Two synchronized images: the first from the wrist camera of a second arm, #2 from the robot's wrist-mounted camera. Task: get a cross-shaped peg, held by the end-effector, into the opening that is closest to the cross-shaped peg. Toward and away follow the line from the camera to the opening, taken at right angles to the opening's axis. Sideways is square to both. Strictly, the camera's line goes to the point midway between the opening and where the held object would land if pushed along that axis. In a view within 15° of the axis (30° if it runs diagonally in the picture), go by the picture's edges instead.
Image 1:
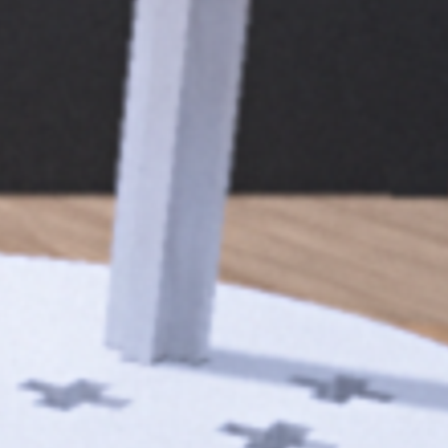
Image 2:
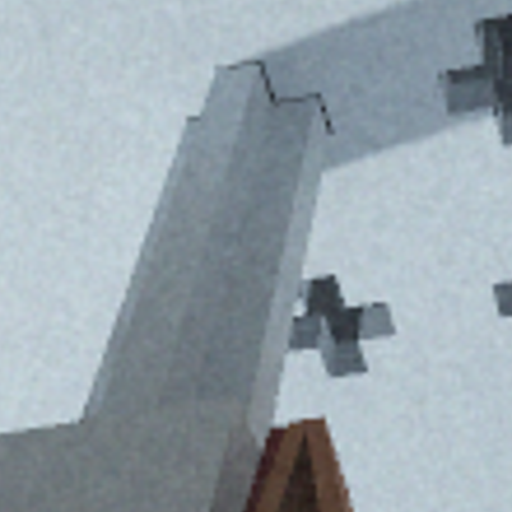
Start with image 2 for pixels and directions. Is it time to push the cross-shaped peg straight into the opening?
Yes. It's lined up and straight, so guide it straight in.
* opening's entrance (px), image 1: [156, 351]
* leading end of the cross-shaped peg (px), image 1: [155, 350]
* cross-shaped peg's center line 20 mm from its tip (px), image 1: [169, 217]
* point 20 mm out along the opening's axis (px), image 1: [170, 219]
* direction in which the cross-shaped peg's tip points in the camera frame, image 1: [-0.11, 0.98, 0.18]
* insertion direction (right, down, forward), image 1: [-0.10, 0.98, 0.18]
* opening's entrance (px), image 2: [260, 126]
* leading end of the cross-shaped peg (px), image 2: [258, 127]
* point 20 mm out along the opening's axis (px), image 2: [233, 224]
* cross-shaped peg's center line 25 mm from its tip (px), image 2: [224, 252]
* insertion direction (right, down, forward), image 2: [-0.02, -0.65, 0.76]
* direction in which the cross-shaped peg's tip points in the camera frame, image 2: [-0.03, -0.65, 0.76]
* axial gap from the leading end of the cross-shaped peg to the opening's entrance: 0.2 mm
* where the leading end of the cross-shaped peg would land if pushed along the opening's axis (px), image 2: [258, 126]
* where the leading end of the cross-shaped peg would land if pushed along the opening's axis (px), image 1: [155, 351]
